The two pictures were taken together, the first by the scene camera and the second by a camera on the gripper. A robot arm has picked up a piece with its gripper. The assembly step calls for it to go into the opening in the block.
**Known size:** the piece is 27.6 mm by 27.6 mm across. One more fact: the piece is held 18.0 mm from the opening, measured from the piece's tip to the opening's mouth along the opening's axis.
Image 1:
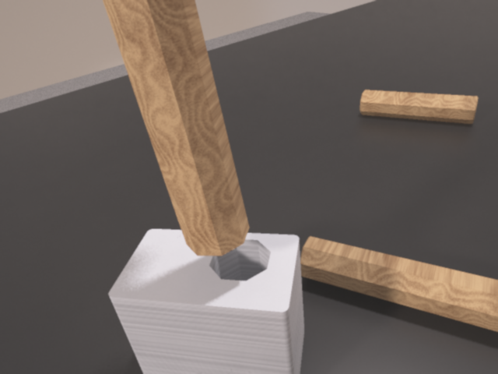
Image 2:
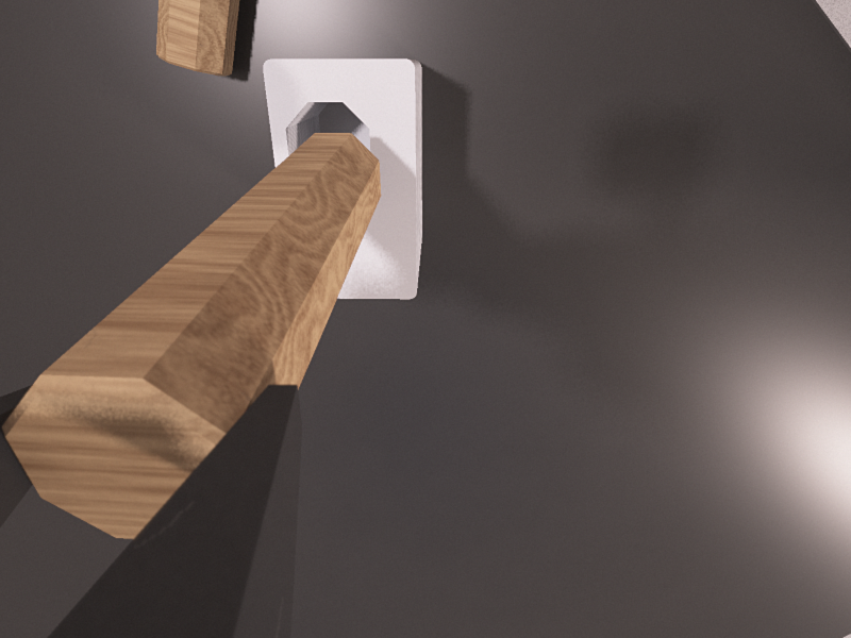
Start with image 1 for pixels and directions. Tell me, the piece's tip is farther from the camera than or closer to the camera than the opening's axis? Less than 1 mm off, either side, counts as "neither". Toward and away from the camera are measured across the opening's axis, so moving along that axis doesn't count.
closer
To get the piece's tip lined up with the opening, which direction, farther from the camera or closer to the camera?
farther
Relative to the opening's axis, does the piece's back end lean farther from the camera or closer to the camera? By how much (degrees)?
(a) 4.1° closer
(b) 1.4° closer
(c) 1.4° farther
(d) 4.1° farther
d
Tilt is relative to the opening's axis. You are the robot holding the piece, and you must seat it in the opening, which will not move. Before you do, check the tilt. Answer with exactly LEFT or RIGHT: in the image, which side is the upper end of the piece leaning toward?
LEFT
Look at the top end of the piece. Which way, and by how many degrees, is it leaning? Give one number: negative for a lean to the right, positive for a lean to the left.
+4.0°
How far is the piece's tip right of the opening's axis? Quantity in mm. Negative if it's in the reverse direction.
-8
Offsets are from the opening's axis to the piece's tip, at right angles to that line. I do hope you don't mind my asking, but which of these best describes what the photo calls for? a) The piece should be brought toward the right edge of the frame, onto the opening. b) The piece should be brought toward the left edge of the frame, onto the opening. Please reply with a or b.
a
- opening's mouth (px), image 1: [240, 258]
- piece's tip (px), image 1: [218, 237]
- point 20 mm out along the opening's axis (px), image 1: [234, 226]
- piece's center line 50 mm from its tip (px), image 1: [189, 138]
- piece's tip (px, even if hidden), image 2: [338, 176]
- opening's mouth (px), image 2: [328, 147]
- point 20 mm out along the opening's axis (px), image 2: [316, 156]
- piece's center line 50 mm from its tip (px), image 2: [295, 236]
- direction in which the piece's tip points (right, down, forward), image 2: [0.06, -0.52, 0.85]
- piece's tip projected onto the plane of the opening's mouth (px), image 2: [347, 166]
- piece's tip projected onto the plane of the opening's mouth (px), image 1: [224, 266]
